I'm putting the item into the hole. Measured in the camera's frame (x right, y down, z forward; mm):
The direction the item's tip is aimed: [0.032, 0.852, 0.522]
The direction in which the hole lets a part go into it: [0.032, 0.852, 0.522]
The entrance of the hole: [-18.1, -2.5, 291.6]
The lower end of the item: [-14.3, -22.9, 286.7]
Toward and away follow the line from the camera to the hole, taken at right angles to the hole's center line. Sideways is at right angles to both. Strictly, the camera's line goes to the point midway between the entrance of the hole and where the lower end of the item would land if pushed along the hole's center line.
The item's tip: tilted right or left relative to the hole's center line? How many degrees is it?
0.0°
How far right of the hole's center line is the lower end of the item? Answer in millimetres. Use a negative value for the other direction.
4.9
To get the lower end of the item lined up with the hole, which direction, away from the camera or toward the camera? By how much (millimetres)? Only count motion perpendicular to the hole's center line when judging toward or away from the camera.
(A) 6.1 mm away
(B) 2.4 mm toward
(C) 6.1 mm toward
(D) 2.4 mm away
C
